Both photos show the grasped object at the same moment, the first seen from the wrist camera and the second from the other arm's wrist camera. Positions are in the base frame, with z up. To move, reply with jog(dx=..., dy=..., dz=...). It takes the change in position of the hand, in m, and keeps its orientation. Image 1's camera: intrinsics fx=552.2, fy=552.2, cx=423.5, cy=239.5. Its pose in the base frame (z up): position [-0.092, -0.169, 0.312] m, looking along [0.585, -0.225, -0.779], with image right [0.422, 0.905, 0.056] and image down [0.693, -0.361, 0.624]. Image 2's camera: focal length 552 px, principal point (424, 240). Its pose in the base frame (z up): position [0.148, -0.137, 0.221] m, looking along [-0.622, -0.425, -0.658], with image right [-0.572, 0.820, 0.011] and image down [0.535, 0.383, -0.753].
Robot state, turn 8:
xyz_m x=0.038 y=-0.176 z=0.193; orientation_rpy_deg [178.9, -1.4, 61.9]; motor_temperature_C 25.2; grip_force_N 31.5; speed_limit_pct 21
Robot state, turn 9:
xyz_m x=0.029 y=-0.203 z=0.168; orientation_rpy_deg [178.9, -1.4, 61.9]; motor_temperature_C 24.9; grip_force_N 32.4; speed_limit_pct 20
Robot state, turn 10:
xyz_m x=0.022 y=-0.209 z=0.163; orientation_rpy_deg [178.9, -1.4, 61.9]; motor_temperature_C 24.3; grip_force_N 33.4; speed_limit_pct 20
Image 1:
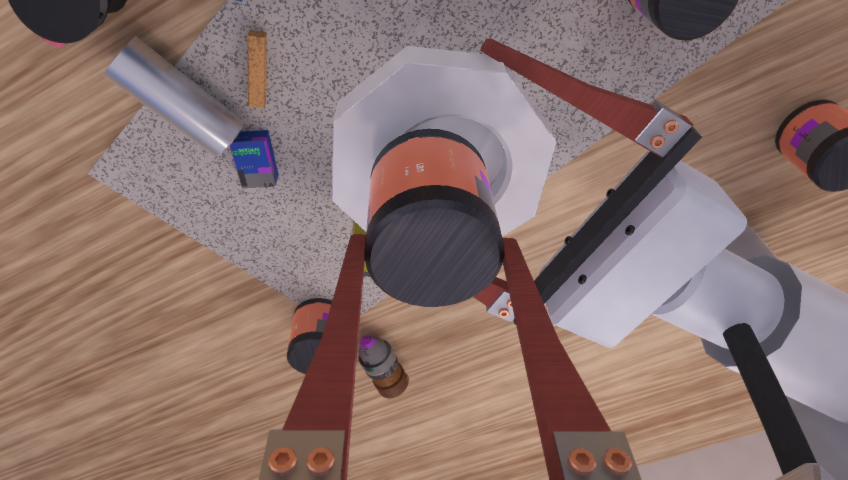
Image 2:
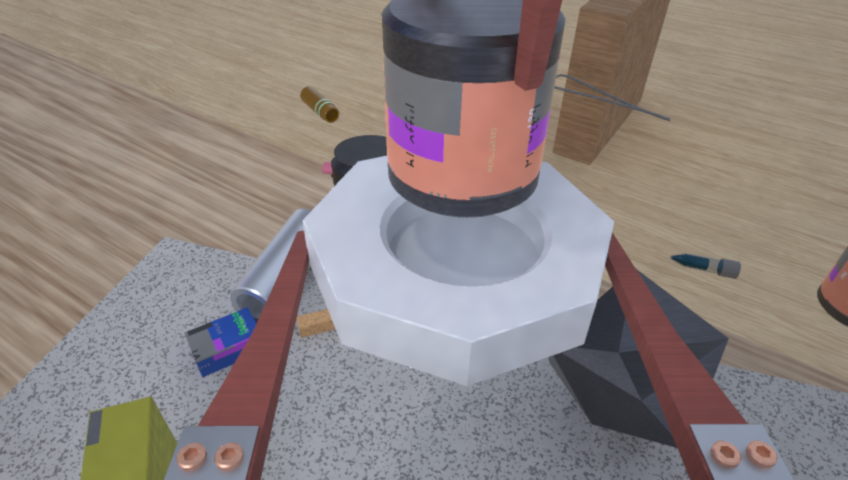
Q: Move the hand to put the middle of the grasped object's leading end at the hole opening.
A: jog(dx=0.008, dy=0.007, dz=-0.012)

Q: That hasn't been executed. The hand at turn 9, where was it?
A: x=0.029 y=-0.203 z=0.168

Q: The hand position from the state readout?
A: x=0.022 y=-0.209 z=0.163
